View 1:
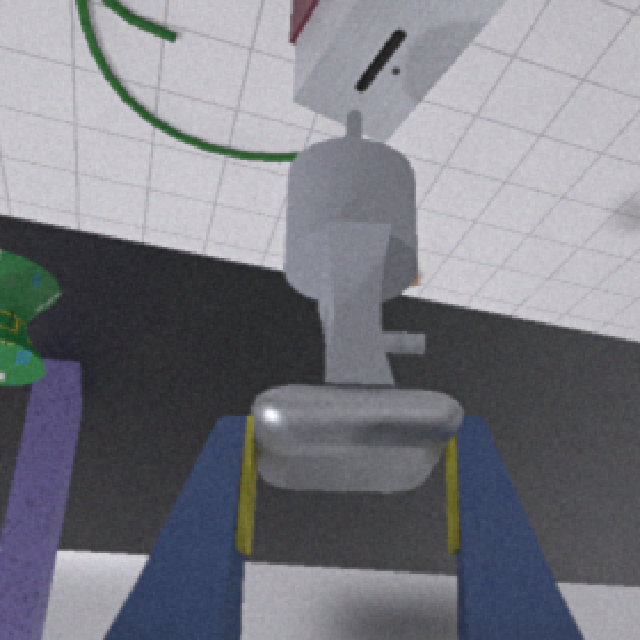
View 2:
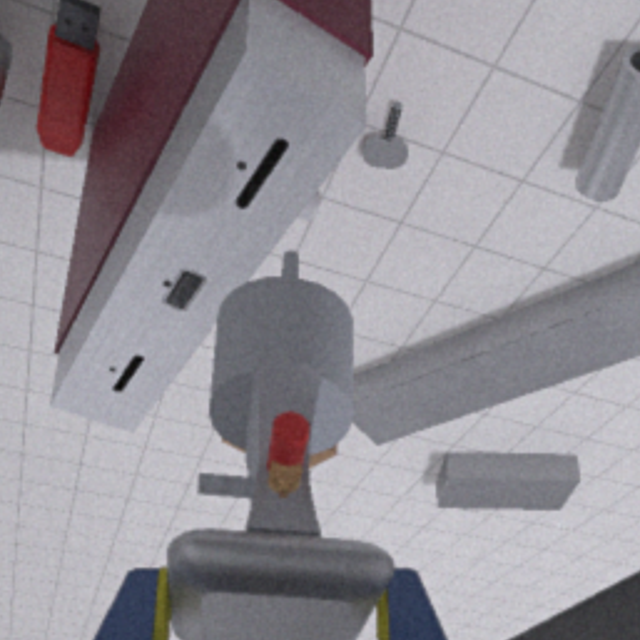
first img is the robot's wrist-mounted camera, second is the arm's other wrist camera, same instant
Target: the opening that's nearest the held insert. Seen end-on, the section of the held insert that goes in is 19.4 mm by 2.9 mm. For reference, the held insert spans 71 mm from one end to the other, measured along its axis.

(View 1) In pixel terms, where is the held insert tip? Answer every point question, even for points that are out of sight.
[351, 143]
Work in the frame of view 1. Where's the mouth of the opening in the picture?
[379, 62]
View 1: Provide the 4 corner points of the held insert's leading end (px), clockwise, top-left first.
[348, 109], [362, 111], [354, 173], [341, 172]
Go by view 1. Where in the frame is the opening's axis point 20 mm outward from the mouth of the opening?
[379, 129]
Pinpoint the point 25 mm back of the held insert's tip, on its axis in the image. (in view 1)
[351, 244]
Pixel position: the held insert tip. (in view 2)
[286, 286]
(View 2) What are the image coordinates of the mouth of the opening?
[260, 175]
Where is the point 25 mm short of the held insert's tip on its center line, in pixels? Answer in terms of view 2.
[282, 390]
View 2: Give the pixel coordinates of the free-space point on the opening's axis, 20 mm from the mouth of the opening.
[257, 247]
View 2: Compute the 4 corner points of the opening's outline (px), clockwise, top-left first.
[277, 135], [291, 143], [245, 210], [232, 204]
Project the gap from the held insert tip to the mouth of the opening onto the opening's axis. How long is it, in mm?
26.8 mm
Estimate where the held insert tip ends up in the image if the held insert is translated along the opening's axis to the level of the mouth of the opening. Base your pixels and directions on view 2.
[289, 188]
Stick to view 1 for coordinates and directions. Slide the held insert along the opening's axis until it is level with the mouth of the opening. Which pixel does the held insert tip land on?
[353, 50]
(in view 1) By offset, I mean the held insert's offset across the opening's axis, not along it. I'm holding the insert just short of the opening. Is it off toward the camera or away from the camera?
It's off toward the camera.
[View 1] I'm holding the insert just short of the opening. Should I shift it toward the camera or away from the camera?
I should shift it away from the camera.
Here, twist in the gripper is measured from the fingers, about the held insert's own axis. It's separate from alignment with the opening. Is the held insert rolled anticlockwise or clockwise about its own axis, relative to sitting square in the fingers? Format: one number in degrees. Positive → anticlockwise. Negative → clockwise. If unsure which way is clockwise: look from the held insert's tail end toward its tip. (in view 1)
-8
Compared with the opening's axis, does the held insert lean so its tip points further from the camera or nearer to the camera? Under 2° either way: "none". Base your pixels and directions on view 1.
none
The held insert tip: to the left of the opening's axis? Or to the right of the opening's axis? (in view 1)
left
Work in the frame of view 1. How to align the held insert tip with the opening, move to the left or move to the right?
right
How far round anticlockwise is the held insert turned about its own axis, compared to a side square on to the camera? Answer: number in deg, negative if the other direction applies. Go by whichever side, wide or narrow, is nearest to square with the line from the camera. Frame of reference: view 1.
-5
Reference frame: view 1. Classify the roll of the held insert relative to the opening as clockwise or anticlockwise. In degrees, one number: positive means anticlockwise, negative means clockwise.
25
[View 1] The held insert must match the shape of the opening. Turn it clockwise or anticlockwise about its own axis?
clockwise
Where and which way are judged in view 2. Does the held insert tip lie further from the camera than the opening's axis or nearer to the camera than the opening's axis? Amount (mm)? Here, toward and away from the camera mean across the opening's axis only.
further, 2.8 mm
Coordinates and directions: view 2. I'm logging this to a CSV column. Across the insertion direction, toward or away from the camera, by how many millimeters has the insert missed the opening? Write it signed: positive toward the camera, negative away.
-2.8
